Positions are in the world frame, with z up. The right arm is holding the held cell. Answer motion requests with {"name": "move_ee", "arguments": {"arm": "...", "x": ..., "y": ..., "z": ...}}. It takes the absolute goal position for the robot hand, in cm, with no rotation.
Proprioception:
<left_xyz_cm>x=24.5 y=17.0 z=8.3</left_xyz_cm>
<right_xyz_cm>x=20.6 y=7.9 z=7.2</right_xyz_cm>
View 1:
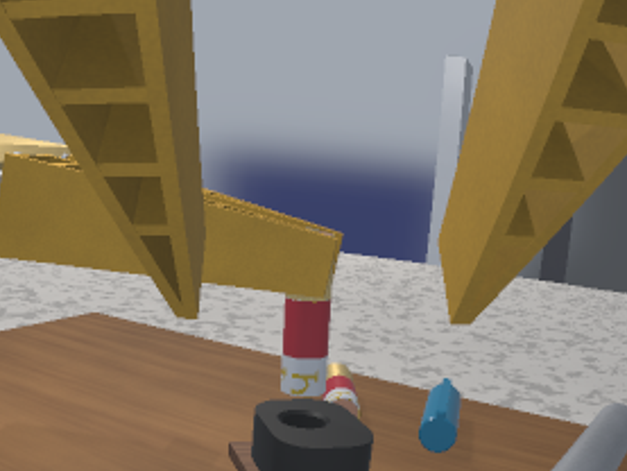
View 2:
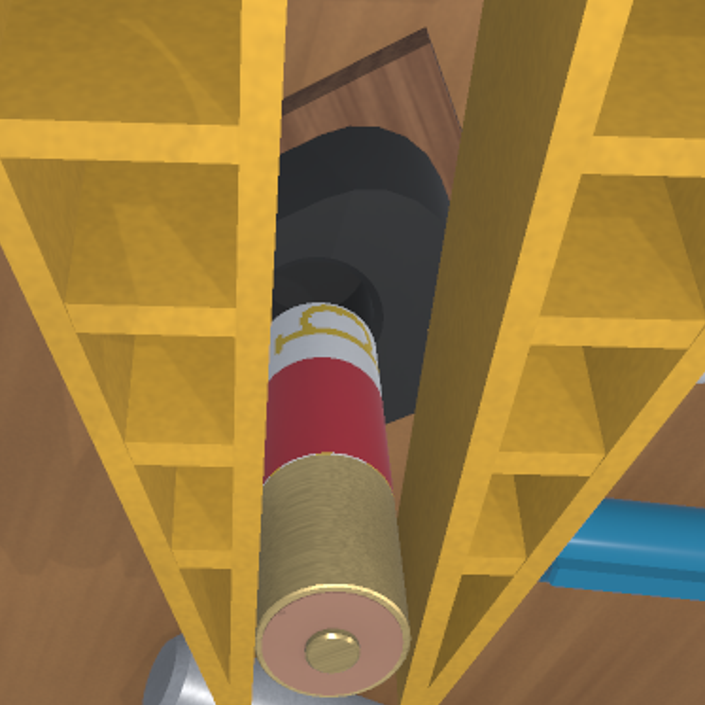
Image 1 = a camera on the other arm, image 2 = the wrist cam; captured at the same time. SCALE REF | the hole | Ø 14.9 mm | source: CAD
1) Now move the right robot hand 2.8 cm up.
{"name": "move_ee", "arguments": {"arm": "right", "x": 20.6, "y": 7.9, "z": 10.0}}
